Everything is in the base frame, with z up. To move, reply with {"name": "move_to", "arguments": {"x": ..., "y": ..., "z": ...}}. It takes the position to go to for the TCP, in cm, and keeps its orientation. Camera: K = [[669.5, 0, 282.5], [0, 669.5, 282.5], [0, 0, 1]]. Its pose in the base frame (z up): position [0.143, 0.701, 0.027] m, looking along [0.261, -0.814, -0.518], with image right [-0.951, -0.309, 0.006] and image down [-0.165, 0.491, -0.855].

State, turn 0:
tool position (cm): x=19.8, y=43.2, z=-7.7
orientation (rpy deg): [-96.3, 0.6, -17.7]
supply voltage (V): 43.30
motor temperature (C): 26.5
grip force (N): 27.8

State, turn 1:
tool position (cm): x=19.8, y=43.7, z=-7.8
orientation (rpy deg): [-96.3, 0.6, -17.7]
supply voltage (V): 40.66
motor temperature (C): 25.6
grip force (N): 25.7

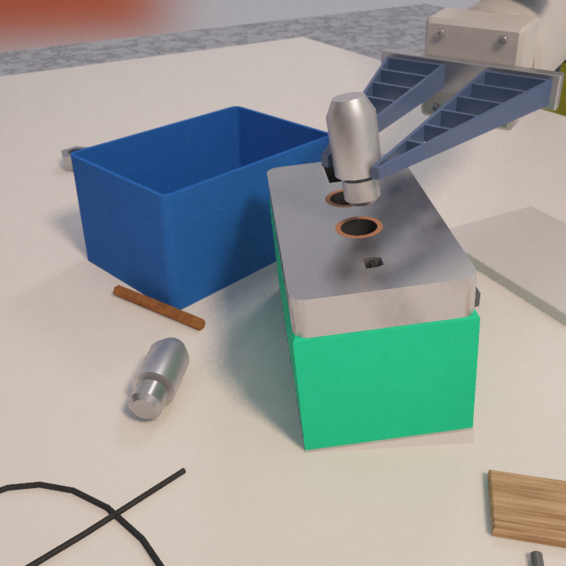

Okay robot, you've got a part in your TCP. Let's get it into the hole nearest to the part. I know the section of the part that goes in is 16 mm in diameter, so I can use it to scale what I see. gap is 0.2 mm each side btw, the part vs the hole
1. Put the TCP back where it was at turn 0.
{"name": "move_to", "arguments": {"x": 19.8, "y": 43.2, "z": -7.7}}

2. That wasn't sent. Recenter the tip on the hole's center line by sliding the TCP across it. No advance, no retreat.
{"name": "move_to", "arguments": {"x": 19.9, "y": 44.1, "z": -7.8}}
